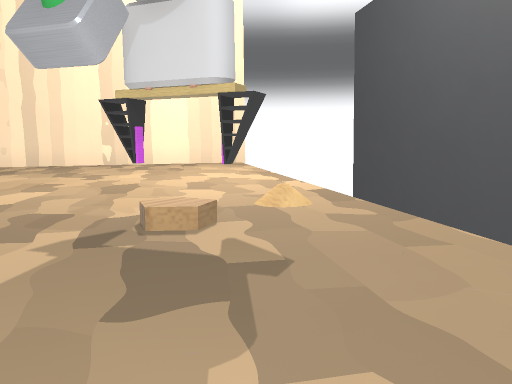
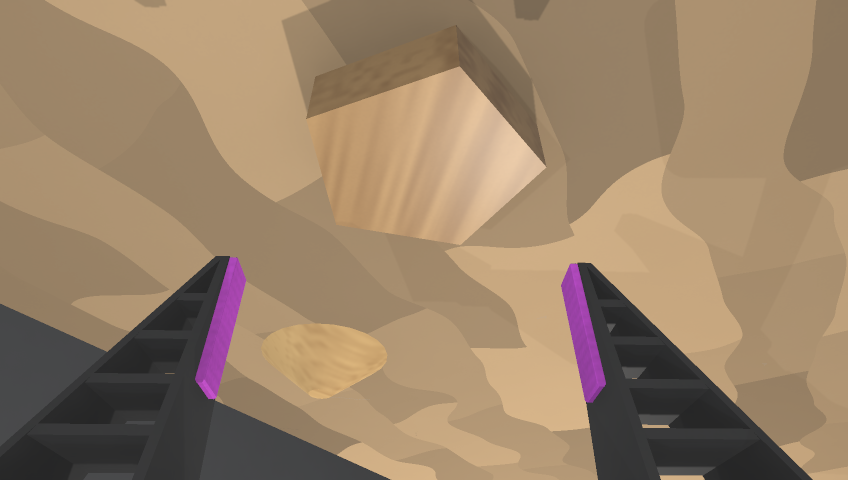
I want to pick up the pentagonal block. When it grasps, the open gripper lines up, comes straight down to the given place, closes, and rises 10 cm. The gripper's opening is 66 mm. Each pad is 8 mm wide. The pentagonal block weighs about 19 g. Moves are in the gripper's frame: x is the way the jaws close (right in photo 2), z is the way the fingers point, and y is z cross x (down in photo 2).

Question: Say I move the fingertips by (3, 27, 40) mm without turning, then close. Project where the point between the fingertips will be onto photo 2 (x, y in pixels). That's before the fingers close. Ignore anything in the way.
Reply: (415, 214)

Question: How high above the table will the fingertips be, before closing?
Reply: 2 mm

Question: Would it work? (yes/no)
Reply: no
